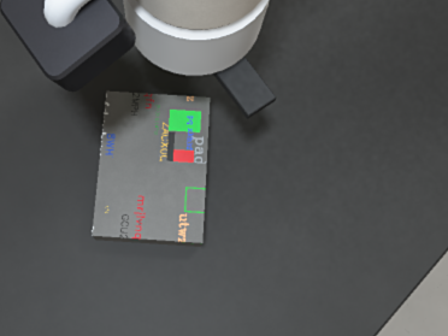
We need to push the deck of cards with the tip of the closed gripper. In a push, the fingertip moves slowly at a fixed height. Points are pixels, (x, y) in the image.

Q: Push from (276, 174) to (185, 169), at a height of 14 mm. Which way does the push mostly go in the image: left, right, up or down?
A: left

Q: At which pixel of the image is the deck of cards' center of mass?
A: (153, 168)

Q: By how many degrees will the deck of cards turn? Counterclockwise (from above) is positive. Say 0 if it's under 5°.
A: 0
